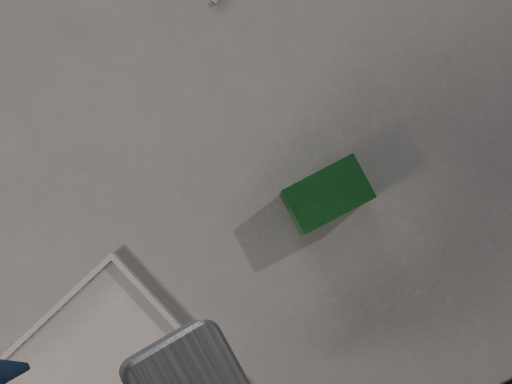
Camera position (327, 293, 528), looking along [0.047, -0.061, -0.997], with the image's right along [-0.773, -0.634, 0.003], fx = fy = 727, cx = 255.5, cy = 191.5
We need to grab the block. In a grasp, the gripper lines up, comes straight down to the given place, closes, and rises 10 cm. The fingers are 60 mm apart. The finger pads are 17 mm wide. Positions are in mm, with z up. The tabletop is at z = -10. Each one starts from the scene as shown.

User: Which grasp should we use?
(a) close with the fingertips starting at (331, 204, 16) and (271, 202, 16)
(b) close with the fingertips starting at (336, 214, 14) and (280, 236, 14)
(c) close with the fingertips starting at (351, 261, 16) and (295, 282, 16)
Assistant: (b)

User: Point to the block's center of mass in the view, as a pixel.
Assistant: (325, 196)

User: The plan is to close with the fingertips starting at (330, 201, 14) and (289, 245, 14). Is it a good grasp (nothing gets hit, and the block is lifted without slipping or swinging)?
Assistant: Yes.

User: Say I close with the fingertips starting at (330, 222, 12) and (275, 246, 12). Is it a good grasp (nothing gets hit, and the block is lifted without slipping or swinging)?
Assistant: Yes

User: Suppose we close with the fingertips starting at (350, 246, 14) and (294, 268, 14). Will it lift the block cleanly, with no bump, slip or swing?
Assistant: Yes

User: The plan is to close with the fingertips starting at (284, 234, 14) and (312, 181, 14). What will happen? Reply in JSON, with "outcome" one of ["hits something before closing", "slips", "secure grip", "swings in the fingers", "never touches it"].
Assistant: {"outcome": "slips"}

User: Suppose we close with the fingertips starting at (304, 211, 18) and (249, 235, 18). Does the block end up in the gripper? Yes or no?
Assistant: No

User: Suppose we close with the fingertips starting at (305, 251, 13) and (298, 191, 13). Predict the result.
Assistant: A finger hits the block on the way in.
